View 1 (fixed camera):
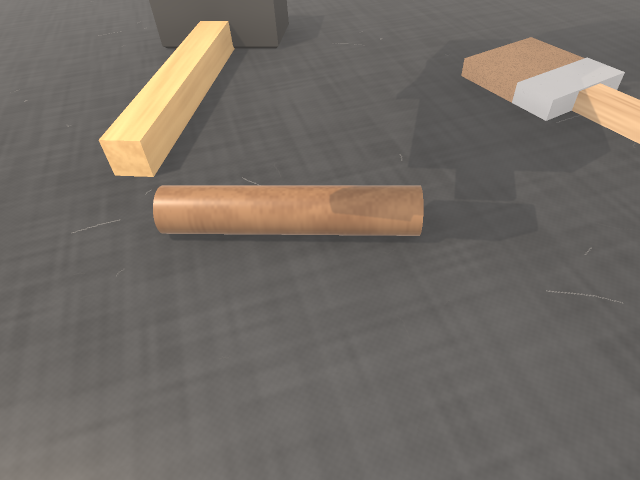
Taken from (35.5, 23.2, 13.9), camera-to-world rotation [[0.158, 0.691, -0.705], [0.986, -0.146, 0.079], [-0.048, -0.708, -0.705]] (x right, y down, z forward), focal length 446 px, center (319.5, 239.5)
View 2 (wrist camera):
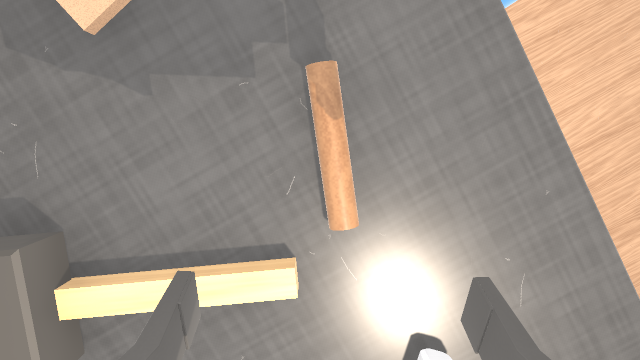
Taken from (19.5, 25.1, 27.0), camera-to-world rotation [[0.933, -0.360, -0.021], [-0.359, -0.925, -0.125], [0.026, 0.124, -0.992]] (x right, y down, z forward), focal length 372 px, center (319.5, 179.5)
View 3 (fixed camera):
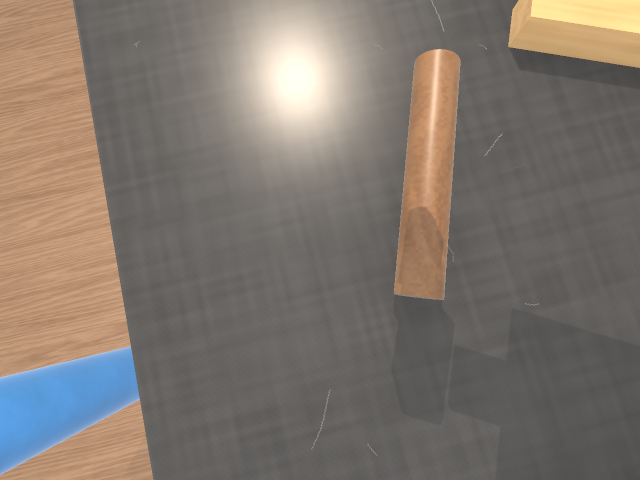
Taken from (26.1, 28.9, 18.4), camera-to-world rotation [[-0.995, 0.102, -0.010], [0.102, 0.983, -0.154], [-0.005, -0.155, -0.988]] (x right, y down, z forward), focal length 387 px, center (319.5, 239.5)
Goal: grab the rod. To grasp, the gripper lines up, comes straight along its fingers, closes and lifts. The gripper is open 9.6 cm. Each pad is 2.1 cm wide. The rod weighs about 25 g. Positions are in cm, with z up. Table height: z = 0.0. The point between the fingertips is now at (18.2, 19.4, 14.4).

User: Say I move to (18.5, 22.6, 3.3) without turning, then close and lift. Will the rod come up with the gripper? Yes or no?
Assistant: No

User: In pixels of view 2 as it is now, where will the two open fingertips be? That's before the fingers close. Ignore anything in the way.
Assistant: (234, 172) and (384, 177)
